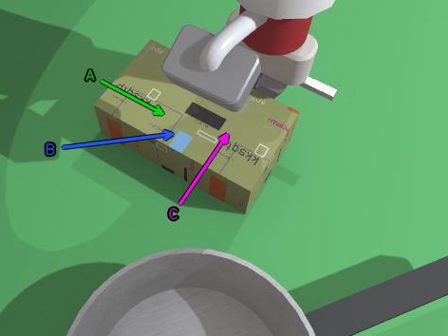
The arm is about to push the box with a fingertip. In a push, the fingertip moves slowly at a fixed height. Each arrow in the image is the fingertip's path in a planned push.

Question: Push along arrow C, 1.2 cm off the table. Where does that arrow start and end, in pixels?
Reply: From (180, 203) to (227, 134)

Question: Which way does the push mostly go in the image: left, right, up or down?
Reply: up

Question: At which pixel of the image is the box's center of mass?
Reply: (195, 123)

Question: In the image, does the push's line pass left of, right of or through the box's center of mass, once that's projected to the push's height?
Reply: Right of it

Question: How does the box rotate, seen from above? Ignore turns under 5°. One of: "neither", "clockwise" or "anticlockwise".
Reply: anticlockwise
